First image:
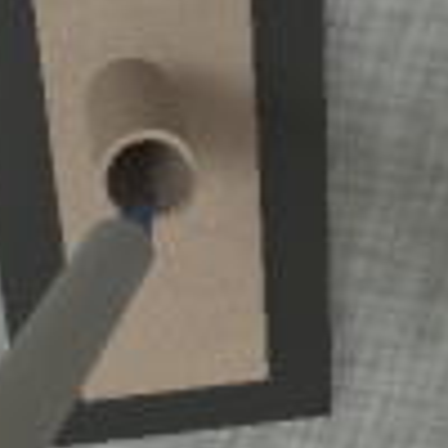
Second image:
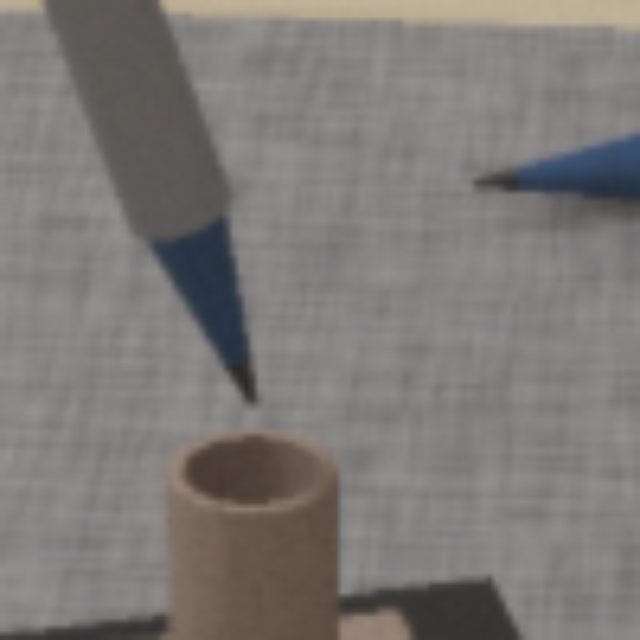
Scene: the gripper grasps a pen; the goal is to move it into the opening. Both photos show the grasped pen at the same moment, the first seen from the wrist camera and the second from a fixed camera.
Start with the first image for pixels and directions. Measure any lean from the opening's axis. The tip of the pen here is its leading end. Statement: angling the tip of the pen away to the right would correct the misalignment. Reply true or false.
false

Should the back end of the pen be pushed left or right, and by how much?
Right, 17°

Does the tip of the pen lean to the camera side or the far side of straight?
It leans to the far side, by 5°.

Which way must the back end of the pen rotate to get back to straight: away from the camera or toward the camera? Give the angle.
Away from the camera, 5°
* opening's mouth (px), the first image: (147, 179)
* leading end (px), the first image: (152, 196)
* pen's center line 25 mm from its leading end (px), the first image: (112, 260)
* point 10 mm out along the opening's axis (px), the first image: (153, 204)
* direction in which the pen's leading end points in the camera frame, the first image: [0.29, -0.51, 0.81]
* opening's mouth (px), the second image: (252, 470)
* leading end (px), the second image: (254, 404)
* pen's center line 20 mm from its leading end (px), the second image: (185, 223)
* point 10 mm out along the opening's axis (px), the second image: (251, 376)
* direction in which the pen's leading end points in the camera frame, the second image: [0.32, 0.82, 0.47]
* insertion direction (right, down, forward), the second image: [0.01, 0.87, 0.49]
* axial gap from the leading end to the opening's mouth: 6.9 mm
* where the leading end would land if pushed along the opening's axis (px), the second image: (254, 469)
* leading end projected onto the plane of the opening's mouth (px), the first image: (148, 179)
